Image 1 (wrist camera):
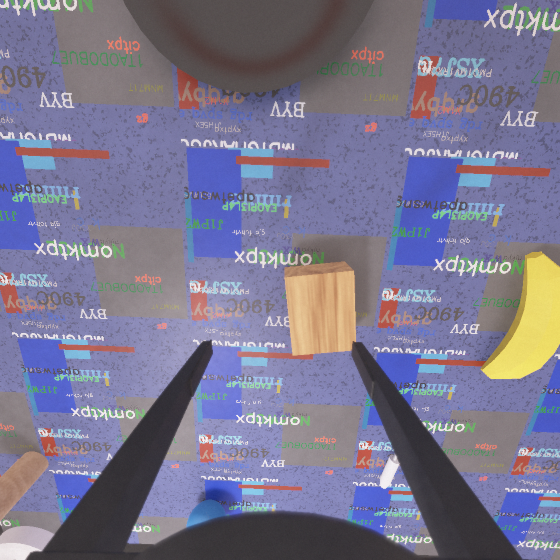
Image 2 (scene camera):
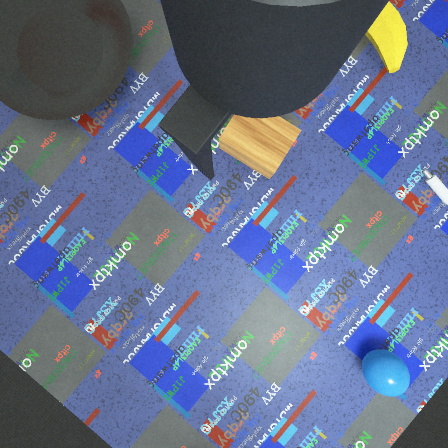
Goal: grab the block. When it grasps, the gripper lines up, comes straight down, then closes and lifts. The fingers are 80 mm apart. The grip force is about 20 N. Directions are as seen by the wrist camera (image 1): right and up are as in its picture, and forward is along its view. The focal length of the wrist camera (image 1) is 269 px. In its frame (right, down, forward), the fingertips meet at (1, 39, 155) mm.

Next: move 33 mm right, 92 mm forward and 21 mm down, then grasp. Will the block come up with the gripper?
No.

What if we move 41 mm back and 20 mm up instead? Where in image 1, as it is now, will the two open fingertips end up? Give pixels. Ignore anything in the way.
(188, 323) and (377, 324)

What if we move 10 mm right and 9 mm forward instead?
(232, 342) and (364, 344)
